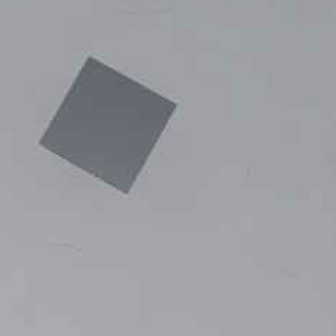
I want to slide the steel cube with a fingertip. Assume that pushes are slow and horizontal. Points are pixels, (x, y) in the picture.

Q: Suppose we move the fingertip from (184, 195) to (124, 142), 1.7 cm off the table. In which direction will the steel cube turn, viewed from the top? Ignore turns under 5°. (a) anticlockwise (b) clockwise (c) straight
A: c
